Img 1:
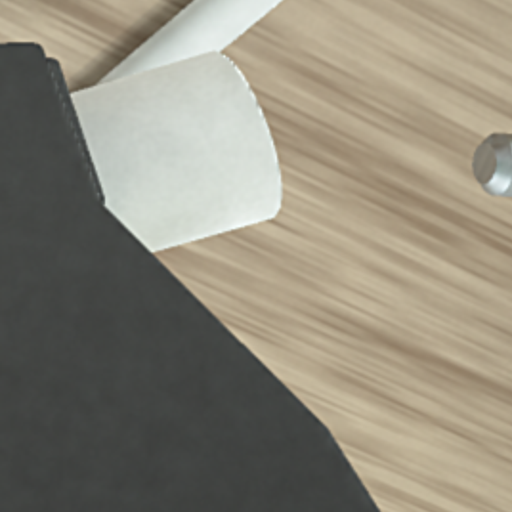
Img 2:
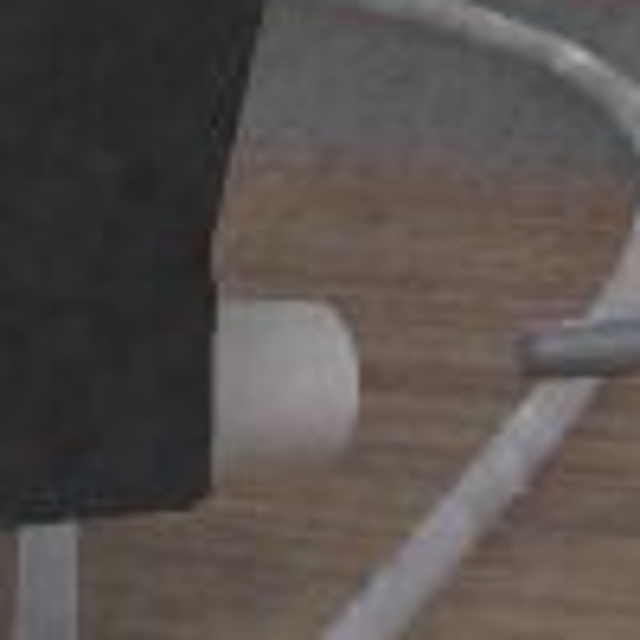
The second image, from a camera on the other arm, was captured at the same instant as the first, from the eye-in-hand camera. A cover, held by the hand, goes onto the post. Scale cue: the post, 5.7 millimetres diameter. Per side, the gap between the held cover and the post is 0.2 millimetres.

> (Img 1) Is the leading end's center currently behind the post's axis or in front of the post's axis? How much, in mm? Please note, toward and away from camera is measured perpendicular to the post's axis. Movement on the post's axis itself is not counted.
Behind, 1.5 mm

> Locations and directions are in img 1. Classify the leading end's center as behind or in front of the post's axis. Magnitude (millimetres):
Behind, 1.5 mm

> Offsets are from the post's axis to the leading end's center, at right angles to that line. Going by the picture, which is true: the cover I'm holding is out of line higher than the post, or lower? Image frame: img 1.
higher

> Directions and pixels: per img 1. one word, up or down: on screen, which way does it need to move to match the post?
down

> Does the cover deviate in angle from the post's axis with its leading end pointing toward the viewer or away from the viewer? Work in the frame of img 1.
Toward

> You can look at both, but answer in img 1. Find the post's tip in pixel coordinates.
[484, 163]

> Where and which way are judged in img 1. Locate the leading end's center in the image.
[242, 133]

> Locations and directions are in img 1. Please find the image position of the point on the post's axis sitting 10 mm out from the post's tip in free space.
[372, 155]

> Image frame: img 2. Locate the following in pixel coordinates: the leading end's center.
[311, 382]

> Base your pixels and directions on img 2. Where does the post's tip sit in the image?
[520, 353]

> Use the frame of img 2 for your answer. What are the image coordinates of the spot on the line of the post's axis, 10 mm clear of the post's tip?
[423, 358]

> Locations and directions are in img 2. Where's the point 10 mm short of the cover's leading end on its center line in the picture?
[226, 388]

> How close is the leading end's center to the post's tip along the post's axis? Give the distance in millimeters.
21.2 mm

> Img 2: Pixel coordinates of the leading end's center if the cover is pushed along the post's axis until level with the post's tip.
[519, 371]

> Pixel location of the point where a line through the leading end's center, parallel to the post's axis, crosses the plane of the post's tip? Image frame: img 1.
[475, 149]
